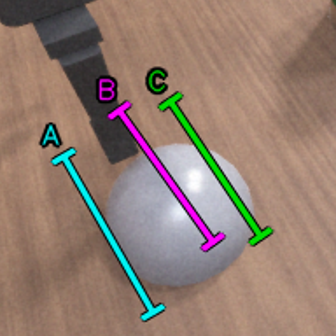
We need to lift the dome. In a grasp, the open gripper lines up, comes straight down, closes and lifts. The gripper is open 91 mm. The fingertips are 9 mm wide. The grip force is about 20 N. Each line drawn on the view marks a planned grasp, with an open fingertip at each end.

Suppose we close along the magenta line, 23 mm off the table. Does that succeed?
No.
